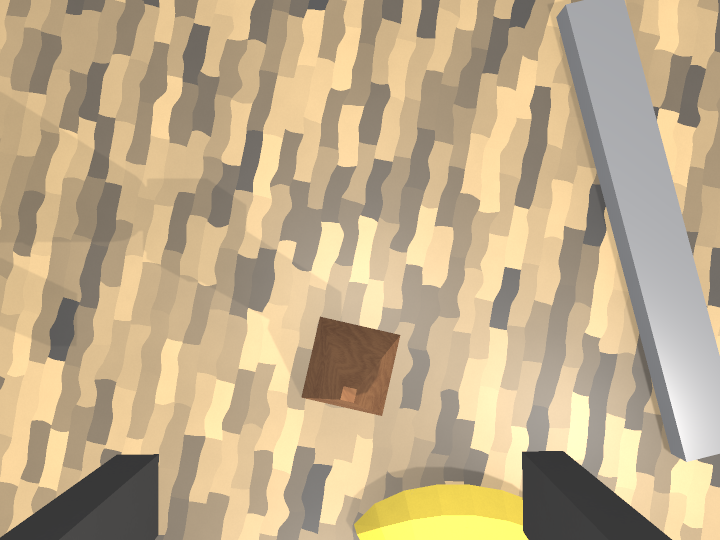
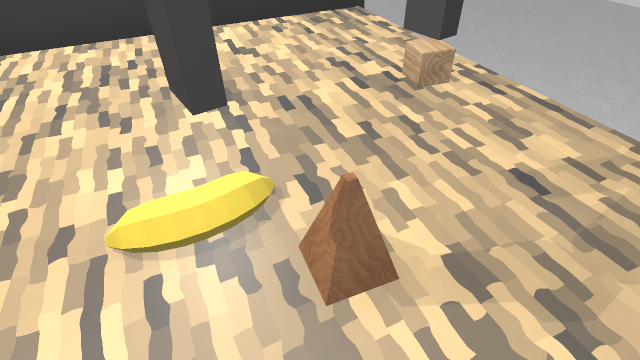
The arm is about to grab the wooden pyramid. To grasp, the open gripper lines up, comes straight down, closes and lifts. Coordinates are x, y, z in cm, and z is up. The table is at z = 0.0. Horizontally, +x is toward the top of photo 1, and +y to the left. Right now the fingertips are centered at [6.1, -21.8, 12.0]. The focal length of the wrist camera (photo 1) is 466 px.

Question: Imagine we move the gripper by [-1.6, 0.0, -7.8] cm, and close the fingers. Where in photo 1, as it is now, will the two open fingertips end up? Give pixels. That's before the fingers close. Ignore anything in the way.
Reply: [230, 453] and [463, 451]

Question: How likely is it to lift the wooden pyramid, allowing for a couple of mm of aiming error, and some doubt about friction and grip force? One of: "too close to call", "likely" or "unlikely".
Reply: unlikely
